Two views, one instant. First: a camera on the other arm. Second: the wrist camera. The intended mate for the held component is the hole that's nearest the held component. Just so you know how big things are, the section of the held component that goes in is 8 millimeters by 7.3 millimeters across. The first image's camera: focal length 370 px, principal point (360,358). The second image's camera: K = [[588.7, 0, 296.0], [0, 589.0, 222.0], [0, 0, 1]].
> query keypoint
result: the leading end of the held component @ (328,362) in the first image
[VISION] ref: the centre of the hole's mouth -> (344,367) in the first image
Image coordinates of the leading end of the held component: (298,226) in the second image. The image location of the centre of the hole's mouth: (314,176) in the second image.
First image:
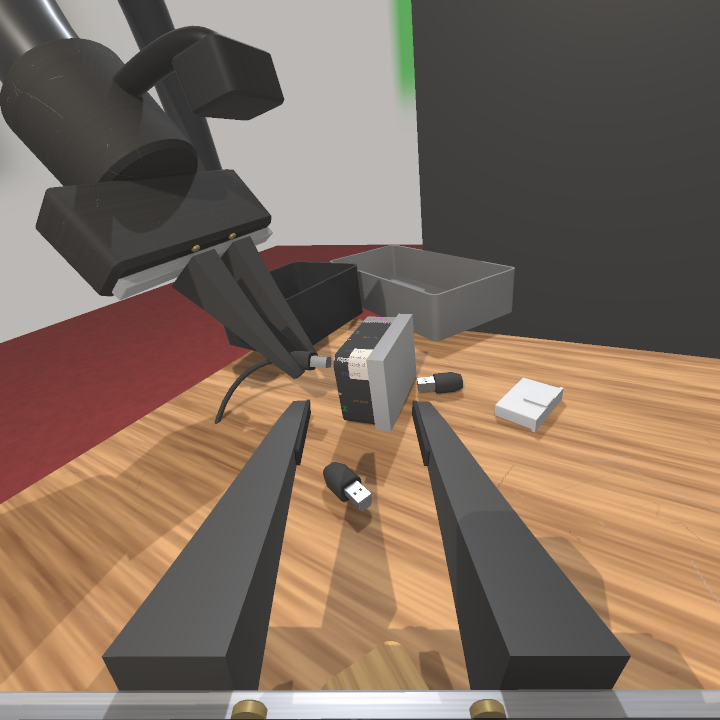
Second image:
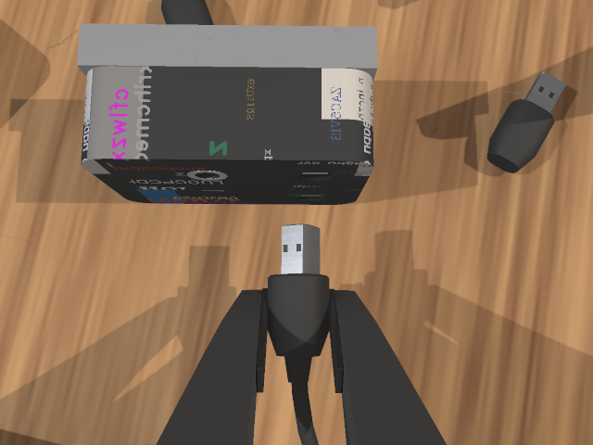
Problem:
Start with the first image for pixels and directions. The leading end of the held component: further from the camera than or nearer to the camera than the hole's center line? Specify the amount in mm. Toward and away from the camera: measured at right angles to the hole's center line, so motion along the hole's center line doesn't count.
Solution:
Further, 3 mm
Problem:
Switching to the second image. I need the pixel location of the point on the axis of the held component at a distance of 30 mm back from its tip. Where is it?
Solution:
(298,352)
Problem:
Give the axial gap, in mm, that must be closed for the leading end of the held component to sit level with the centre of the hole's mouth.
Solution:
13 mm
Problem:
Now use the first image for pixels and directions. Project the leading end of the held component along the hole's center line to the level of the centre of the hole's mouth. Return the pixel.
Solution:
(346,363)
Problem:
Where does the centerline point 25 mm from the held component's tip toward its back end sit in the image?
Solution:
(296,359)
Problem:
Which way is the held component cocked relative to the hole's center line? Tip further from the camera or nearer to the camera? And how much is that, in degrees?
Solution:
0°
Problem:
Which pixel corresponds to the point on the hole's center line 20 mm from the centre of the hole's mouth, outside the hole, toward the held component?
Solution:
(316,365)
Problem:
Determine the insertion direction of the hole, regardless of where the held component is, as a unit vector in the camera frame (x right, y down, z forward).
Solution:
[0.93, 0.06, -0.37]
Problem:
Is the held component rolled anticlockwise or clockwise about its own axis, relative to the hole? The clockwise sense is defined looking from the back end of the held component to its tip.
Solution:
Anticlockwise
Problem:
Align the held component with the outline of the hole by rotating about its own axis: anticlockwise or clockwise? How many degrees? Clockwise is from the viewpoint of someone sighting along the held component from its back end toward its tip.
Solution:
Clockwise, 27°
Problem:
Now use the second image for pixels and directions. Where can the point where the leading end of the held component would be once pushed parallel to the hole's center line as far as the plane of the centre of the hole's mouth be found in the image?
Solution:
(299,175)
